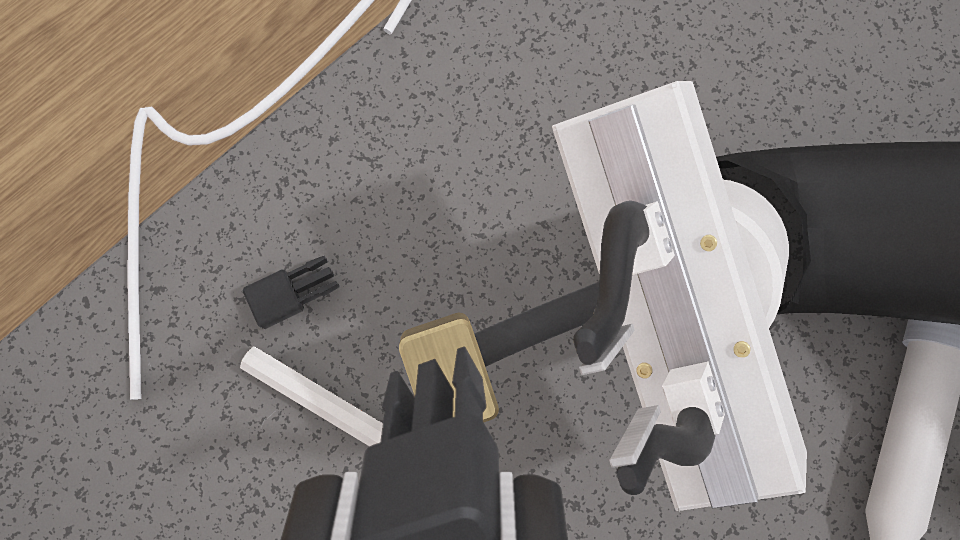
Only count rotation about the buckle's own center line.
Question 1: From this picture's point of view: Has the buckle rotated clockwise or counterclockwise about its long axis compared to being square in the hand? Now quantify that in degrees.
Counterclockwise, 24°
